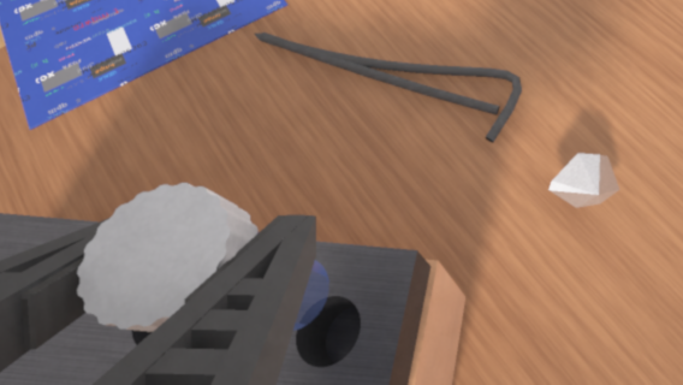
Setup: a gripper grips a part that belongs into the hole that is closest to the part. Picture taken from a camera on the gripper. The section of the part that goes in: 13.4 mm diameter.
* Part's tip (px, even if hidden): (295, 293)
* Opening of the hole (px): (328, 330)
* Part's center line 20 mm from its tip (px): (253, 280)
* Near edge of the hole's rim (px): (357, 338)
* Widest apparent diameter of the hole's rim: 76 px
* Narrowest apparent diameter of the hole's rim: 59 px
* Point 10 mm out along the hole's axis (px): (313, 327)
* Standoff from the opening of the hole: 18.2 mm
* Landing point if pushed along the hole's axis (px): (324, 304)
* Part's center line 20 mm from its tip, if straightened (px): (252, 278)
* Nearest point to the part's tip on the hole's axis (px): (299, 324)
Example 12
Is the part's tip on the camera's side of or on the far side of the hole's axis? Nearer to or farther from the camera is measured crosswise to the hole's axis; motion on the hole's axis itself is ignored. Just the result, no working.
Far side
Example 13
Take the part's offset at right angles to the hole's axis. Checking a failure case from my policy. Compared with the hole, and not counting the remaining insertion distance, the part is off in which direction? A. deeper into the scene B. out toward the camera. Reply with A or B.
A
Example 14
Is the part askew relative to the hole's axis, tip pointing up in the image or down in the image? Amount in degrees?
1° up
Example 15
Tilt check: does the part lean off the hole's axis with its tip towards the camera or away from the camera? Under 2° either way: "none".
none
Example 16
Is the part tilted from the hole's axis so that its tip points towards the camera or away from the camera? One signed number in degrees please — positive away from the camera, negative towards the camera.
1
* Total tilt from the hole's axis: 1°
